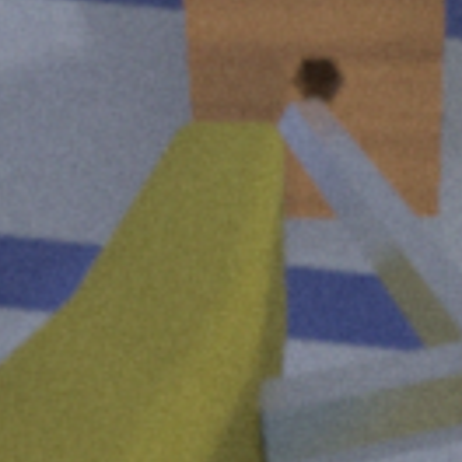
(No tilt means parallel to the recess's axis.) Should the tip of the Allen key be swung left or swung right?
It should be swung right.
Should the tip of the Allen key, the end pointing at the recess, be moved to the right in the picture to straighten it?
Yes
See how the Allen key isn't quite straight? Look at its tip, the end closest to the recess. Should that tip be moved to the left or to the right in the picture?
Right
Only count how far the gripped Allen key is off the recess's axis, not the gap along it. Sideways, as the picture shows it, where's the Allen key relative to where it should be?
Too far left
